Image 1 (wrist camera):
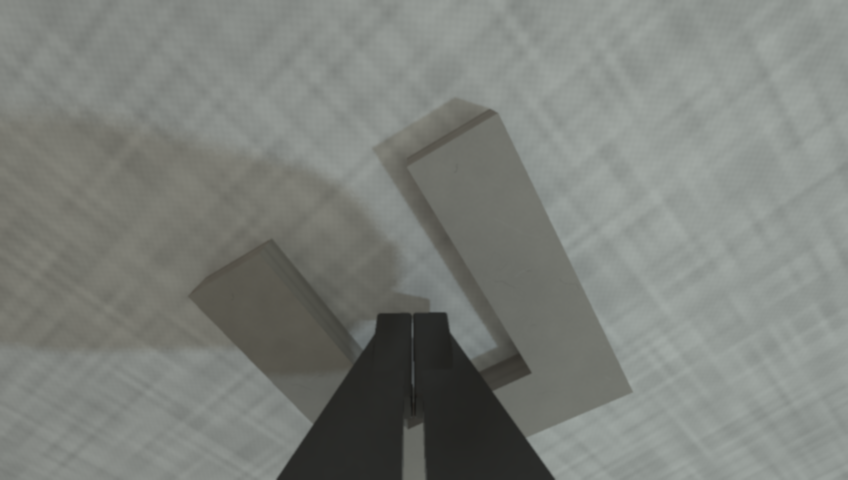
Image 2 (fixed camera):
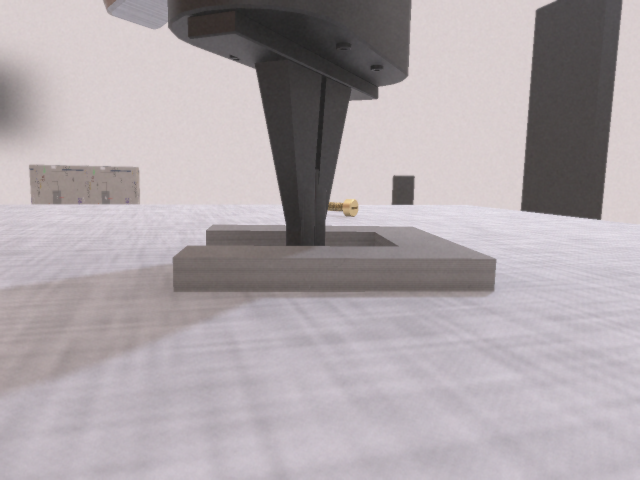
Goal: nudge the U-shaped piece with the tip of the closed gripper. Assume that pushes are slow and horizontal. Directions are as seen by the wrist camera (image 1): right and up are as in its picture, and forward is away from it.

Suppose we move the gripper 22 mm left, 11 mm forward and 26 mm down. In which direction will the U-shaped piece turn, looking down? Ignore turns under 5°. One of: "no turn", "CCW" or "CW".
CCW
